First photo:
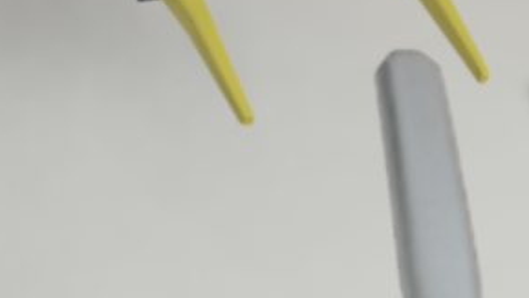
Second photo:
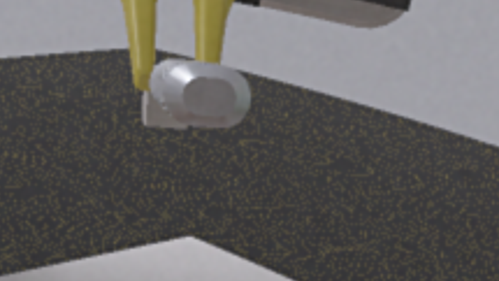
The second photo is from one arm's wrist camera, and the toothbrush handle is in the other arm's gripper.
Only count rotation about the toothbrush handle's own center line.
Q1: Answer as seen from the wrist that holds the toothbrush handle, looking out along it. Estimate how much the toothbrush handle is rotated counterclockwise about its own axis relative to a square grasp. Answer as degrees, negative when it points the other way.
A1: -6

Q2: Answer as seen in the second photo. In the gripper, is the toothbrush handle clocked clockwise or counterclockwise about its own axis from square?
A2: counterclockwise

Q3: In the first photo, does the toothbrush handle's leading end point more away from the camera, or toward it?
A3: away

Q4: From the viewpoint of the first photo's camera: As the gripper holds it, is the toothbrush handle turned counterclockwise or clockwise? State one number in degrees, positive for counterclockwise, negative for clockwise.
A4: -6
